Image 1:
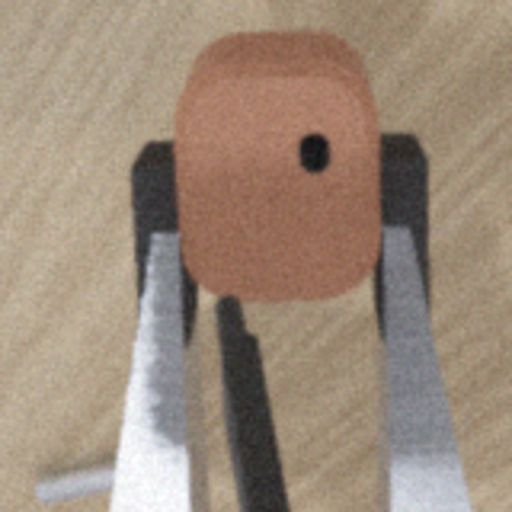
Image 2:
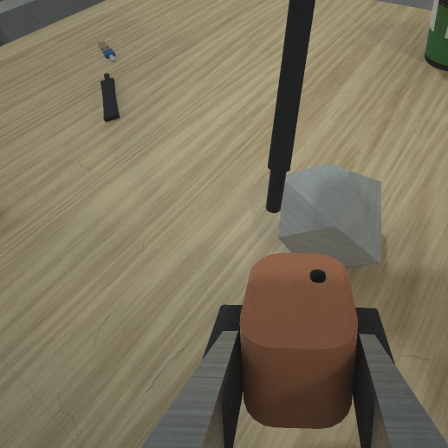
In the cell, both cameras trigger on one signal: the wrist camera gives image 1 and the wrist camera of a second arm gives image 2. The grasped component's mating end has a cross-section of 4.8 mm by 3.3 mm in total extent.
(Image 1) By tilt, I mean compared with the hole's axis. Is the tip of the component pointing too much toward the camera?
Yes
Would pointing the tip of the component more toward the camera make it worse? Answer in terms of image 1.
Yes
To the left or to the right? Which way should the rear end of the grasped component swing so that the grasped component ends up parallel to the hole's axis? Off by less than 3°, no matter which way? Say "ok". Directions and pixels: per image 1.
left
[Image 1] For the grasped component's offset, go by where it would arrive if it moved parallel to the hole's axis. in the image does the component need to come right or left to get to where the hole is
right
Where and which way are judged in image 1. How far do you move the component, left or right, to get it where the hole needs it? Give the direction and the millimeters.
9.8 mm right
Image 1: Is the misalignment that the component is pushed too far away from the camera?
Yes
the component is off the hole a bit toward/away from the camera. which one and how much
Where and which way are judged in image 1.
away, 12.3 mm
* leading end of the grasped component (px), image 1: (228, 311)
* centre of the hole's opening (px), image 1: (314, 153)
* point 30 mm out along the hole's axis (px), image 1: (318, 225)
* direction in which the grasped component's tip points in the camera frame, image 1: [-0.12, -0.44, 0.89]
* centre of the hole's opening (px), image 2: (318, 275)
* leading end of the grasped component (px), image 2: (273, 206)
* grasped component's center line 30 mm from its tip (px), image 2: (292, 69)
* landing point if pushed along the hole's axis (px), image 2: (274, 305)
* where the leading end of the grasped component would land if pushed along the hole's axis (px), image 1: (238, 237)
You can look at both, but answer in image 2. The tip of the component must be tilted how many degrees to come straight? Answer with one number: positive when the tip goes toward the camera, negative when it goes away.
+12.6°
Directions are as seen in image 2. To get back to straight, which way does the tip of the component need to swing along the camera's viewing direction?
Toward the camera
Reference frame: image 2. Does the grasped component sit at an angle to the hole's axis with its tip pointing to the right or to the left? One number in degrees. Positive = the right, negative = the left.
-8.0
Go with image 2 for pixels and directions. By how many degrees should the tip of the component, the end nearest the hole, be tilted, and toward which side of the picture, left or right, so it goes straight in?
8.0° to the right
